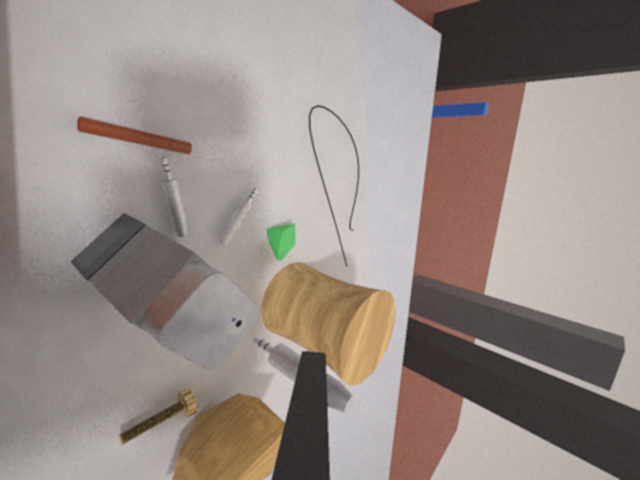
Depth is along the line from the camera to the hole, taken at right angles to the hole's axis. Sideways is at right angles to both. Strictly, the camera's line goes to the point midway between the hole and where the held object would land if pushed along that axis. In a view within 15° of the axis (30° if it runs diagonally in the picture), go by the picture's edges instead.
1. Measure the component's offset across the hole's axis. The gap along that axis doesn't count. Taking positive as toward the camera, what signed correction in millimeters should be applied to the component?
+1.1 mm
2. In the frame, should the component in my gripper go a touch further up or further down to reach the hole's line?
up
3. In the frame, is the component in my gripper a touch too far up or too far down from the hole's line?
down
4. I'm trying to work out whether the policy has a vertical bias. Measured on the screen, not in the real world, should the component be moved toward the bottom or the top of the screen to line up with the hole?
Top
